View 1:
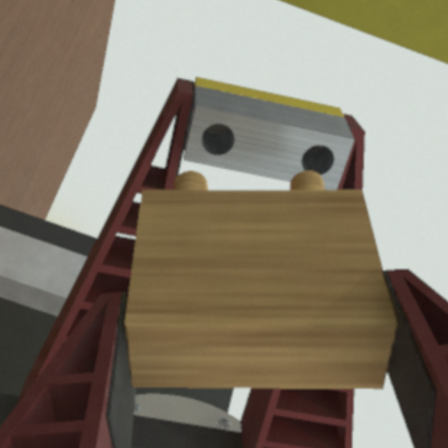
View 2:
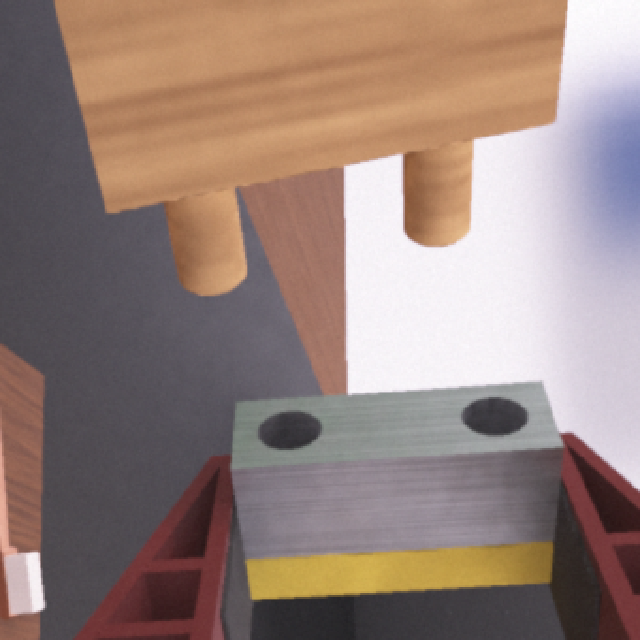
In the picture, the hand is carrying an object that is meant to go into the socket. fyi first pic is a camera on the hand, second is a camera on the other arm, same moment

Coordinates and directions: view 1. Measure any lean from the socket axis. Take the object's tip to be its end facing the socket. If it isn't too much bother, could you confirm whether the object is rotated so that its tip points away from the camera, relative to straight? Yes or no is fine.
No

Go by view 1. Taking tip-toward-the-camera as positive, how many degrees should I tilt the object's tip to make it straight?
-6 degrees

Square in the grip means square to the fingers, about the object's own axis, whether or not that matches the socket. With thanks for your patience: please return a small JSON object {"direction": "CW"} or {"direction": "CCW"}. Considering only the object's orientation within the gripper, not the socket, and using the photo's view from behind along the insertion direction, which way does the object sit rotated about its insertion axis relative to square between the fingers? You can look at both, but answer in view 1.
{"direction": "CW"}

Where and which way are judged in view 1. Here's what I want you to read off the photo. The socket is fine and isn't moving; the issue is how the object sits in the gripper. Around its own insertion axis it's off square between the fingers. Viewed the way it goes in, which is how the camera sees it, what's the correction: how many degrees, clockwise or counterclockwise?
5 degrees counterclockwise

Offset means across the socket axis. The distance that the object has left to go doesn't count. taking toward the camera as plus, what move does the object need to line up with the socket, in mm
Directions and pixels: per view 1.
-3.1 mm

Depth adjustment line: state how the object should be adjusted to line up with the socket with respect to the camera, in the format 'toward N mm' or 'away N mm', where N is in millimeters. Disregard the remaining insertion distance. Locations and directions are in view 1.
away 3.1 mm

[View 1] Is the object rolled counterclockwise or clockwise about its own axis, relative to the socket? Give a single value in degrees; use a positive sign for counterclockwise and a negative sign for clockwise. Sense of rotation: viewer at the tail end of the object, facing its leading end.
13

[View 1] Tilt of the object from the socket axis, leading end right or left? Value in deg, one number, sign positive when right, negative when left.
3
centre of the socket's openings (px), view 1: [268, 150]
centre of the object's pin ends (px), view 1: [248, 183]
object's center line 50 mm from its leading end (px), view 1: [256, 328]
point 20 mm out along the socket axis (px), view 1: [275, 183]
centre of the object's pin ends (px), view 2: [326, 254]
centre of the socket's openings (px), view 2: [391, 423]
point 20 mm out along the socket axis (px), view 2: [386, 284]
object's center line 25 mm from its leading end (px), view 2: [309, 35]
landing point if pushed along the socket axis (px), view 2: [338, 425]
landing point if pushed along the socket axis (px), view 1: [242, 143]
